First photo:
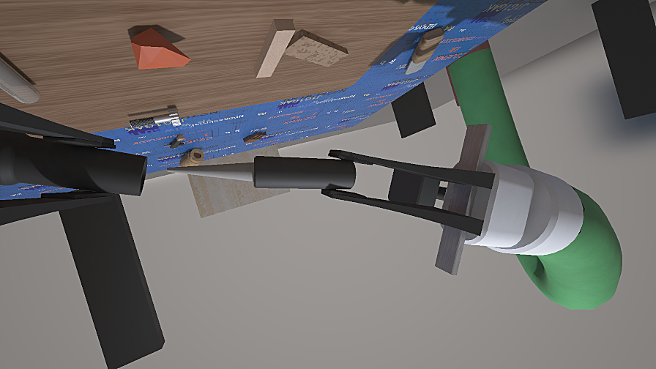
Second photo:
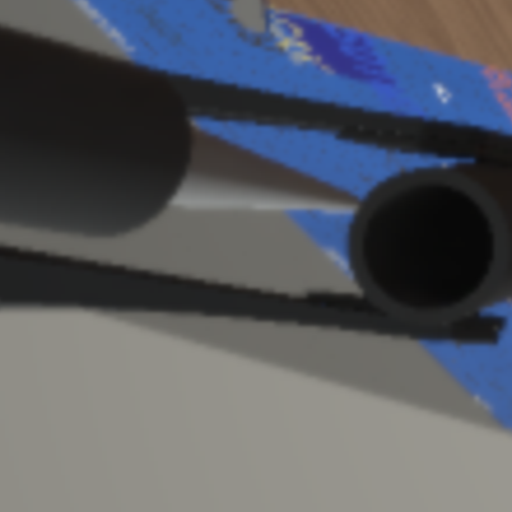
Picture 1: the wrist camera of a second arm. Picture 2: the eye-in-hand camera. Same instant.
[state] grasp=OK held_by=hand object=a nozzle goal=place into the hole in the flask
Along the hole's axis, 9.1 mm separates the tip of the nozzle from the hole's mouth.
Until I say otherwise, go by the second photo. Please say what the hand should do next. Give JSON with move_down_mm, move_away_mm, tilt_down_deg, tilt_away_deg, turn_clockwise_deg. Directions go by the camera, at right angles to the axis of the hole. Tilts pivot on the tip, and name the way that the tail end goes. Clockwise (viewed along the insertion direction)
{"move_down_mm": 6.5, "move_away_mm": -4.2, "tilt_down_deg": 12, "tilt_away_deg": -10, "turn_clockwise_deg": 0}
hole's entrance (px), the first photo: (143, 176)
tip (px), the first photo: (167, 169)
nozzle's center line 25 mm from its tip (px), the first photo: (225, 171)
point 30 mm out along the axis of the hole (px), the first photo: (212, 186)
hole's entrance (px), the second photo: (428, 246)
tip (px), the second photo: (353, 203)
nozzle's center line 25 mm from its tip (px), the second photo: (210, 171)
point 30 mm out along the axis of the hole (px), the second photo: (333, 269)
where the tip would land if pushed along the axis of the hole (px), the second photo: (381, 198)
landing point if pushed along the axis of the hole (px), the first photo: (144, 165)
